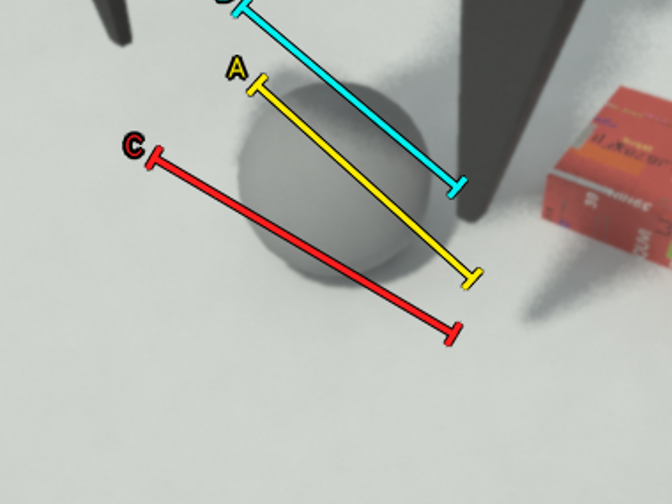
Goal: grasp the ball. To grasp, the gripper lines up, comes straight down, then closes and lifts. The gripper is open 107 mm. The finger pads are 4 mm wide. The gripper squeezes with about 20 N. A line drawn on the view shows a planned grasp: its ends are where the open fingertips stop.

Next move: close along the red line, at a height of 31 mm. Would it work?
No.
